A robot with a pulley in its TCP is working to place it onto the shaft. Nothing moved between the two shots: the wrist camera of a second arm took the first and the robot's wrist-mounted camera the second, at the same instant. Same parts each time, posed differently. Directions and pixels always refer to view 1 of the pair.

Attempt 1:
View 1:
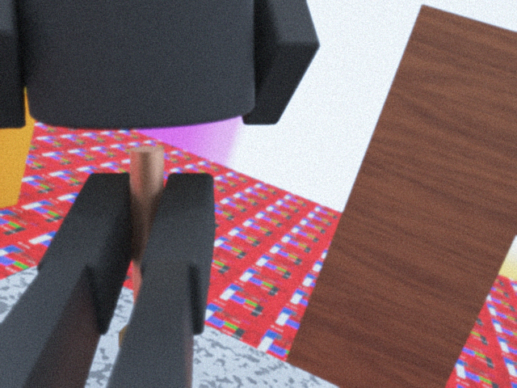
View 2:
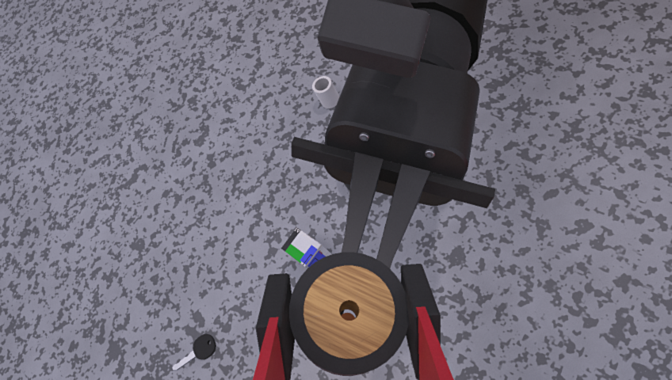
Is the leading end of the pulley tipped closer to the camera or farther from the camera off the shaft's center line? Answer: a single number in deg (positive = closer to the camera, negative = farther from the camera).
-2
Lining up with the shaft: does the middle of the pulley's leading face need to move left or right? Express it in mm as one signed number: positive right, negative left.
0.0
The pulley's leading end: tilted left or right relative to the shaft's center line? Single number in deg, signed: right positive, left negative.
3
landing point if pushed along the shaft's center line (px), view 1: [146, 149]
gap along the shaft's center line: 7.5 mm

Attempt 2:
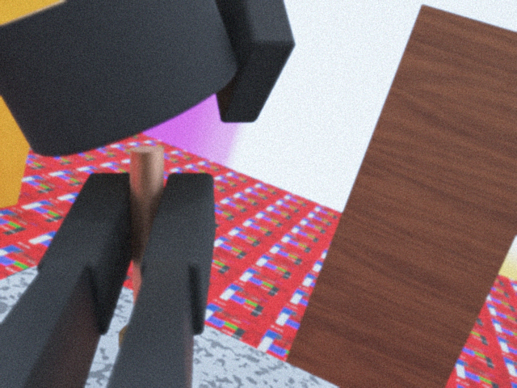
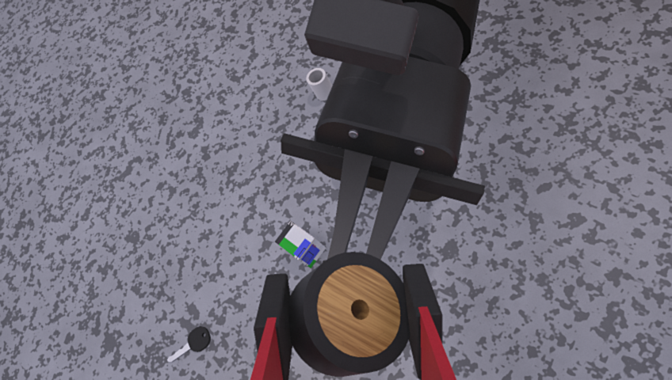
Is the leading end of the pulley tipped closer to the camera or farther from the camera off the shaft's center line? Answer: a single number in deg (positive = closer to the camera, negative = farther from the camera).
-7
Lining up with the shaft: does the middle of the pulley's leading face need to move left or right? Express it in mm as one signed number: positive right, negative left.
1.6
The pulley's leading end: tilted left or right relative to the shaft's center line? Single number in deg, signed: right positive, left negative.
23
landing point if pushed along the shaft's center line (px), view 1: [138, 148]
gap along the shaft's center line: 8.4 mm

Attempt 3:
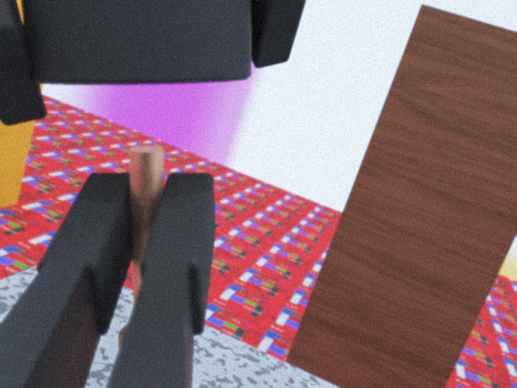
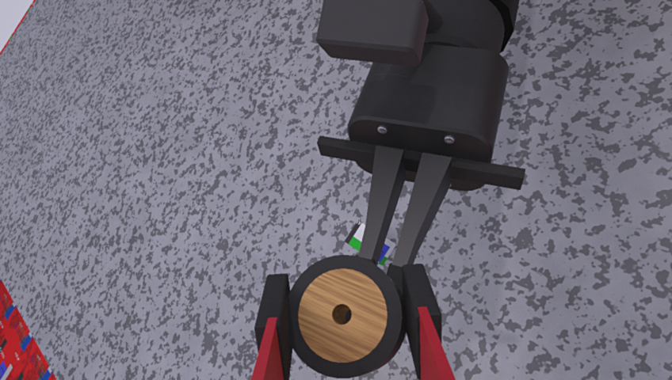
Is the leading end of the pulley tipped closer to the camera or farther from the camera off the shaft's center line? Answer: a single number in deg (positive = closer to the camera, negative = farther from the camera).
2
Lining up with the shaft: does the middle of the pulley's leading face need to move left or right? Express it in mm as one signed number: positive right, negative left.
0.1
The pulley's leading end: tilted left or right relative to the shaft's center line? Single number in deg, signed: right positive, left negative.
2
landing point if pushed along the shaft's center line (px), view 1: [145, 146]
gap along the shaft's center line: 13.0 mm
